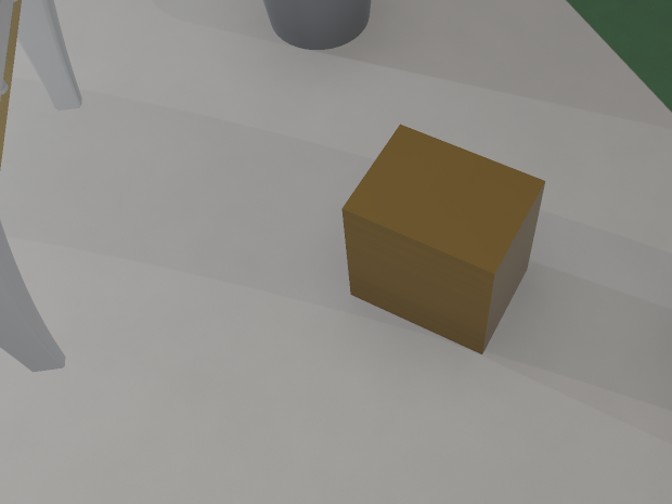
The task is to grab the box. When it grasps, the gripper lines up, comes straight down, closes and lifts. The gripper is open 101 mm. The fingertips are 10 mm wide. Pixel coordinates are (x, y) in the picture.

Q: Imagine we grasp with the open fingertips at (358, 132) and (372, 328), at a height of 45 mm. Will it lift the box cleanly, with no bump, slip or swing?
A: No.
